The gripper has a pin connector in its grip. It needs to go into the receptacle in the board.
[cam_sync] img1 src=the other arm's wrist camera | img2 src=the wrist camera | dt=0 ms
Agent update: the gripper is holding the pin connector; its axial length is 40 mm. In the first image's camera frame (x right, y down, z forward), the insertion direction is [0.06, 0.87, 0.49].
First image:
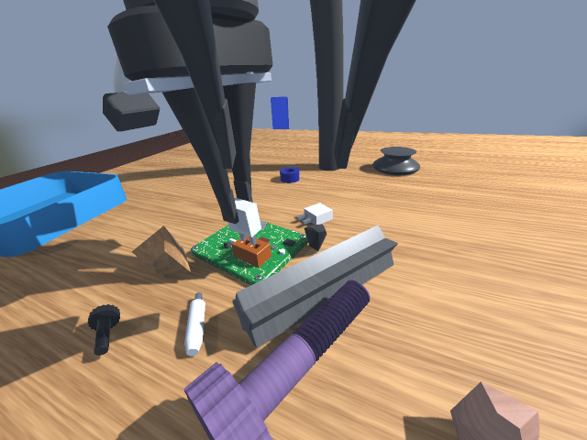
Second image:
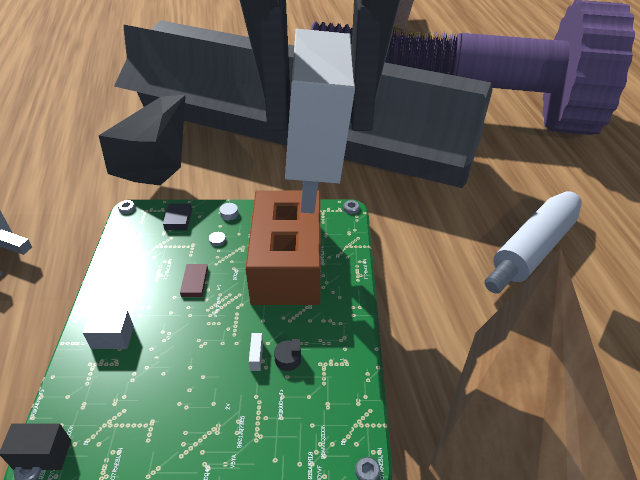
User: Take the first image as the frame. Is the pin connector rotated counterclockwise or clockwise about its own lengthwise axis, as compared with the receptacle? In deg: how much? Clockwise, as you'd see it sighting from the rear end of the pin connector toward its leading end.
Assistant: 0°
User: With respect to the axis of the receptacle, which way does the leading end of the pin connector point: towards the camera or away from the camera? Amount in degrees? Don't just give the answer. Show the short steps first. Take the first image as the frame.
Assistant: If it were straight, the pin connector would be seen about 56° from end-on
It's seen about 52° from end-on
Its rear end leans 56 - 52 = 4° towards the camera, so its leading end points away from the camera
Answer: away, 4°
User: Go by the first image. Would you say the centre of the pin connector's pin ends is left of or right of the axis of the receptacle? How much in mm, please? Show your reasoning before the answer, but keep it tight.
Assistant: Leading end at [248, 241], receptacle at [250, 243]
Gap along the axis ≈ 7.5 mm
Pushed straight in, it lands at [250, 248]
Its miss has a component of 1.5 px left
Scale that way ≈ 1.1 px/mm
Offset = 1.5 / 1.1 = 1.4 mm
Answer: left, 1.4 mm
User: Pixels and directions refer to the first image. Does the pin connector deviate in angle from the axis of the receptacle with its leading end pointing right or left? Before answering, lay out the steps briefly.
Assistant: Leading end at [248, 241]
30 mm back along its center line: [241, 213]
If it were straight, that would be at [244, 212]
The difference has a component of 2.7 px left
At about 1.23 px/mm, that's 2.7 / 1.23 = 2.2 mm
Its rear end leans asin(2.2 / 30) = 4° that way, so its leading end points right
Answer: right
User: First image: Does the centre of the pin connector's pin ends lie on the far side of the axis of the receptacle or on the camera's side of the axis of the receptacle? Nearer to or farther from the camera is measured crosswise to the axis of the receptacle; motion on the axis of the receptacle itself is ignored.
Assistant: camera's side
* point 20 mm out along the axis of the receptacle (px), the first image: [247, 225]
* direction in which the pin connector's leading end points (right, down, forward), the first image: [0.11, 0.82, 0.56]
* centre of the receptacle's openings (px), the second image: [285, 225]
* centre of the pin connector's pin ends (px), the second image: [308, 193]
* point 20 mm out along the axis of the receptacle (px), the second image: [281, 166]
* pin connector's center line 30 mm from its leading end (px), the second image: [319, 94]
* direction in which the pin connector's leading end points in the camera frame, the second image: [-0.10, 0.71, 0.70]
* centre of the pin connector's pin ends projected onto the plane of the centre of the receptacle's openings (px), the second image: [308, 214]
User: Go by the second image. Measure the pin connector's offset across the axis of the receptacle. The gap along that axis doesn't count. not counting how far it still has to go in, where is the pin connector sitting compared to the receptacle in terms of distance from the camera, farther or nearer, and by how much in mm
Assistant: farther, 4.2 mm
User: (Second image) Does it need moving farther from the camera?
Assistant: No.
